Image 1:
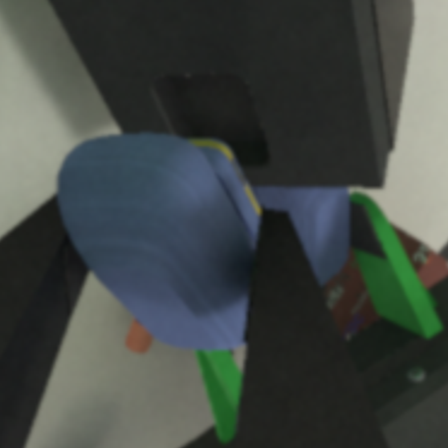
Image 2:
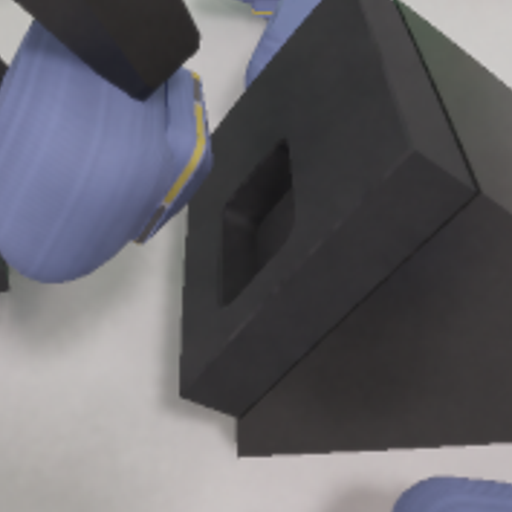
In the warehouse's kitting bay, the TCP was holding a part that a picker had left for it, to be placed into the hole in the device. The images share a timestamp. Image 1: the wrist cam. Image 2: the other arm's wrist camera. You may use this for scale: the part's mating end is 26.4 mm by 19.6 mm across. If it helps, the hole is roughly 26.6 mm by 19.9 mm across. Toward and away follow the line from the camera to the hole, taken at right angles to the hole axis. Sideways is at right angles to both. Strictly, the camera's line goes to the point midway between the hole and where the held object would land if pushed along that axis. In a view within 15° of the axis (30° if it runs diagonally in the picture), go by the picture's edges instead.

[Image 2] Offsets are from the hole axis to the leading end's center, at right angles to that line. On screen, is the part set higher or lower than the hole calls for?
higher
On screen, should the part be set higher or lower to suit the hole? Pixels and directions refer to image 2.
lower
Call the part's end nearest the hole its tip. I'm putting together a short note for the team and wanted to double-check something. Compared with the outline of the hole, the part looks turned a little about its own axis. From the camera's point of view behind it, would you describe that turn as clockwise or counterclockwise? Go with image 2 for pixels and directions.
Counterclockwise
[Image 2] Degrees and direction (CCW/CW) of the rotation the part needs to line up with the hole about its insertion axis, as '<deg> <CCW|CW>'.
3 CW
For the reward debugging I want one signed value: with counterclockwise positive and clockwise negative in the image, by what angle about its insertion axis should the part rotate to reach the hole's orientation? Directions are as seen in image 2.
-3°
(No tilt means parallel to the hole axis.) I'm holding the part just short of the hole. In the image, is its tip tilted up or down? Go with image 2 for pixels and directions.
Up
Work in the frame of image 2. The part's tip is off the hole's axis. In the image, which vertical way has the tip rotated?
Up
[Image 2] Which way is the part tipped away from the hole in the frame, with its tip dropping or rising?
rising
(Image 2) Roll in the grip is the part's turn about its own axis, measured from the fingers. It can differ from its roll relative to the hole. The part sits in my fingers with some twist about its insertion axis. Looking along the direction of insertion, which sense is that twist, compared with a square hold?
Counterclockwise
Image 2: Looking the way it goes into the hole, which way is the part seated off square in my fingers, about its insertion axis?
Counterclockwise
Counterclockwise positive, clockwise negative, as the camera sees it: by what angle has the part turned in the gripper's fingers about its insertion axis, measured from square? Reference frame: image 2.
21°
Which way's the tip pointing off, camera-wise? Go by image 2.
Away from the camera.
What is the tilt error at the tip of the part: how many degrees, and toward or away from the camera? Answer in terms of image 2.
3° away from the camera
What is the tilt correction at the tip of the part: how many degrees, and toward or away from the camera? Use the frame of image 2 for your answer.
3° toward the camera
